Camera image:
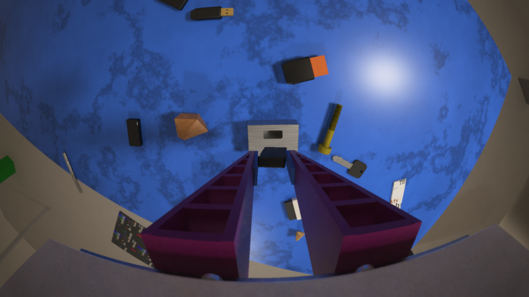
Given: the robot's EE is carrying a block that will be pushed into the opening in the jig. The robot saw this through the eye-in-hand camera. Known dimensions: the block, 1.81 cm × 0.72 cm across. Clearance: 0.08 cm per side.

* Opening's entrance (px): (272, 134)
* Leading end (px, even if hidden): (275, 151)
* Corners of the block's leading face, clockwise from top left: (265, 147), (285, 148), (285, 154), (265, 154)
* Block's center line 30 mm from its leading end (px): (272, 160)
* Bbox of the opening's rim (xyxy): [263, 130, 282, 138]
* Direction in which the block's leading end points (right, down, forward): [0.13, -0.20, 0.97]
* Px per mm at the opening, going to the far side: 0.9

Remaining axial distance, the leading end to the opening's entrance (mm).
Hard to tell at this size: probably 30 to 52 mm. A closer look would settle it.

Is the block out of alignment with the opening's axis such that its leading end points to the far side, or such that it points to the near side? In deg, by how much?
Far side, 11.6°

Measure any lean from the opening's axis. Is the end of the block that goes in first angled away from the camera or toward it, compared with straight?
away

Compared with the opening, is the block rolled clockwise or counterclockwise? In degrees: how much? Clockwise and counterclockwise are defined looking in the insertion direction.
0.0°

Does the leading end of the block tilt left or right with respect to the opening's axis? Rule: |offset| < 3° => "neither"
Right

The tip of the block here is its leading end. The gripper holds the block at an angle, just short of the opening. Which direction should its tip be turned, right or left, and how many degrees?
Left, 6.4 degrees
